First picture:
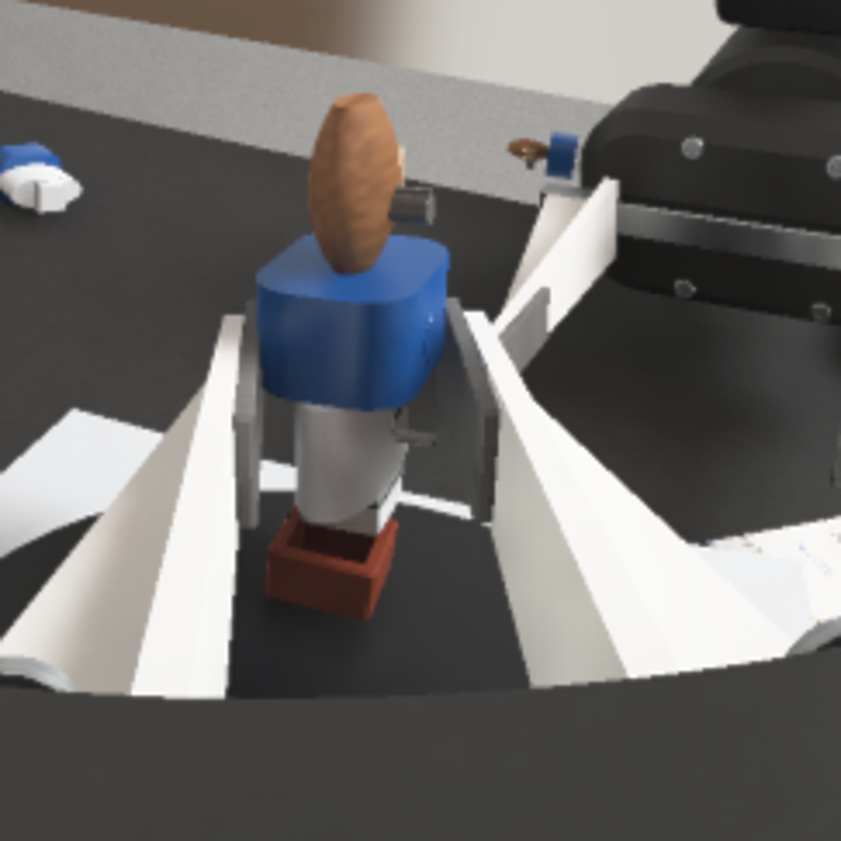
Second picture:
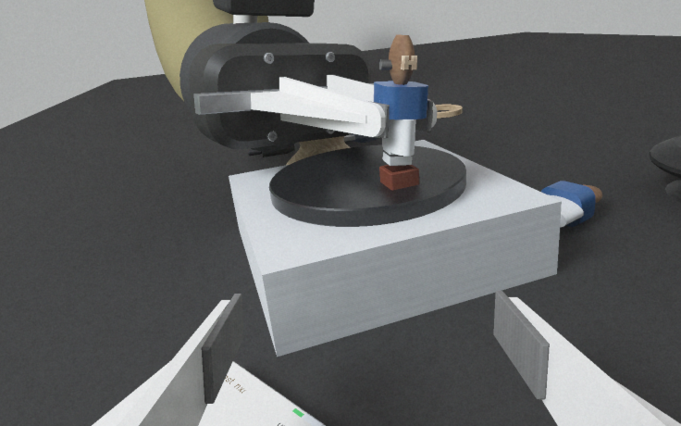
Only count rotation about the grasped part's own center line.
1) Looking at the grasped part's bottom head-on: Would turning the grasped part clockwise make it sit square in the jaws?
yes
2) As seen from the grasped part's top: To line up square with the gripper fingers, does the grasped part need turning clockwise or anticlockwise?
anticlockwise
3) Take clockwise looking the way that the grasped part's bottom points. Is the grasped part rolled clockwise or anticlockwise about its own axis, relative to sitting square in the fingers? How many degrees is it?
21° clockwise
